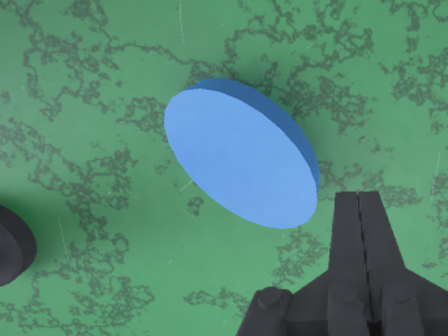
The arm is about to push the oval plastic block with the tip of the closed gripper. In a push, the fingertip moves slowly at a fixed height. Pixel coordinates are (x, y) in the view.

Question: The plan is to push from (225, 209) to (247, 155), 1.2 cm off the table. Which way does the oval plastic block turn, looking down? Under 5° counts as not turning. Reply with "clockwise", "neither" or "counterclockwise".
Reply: neither
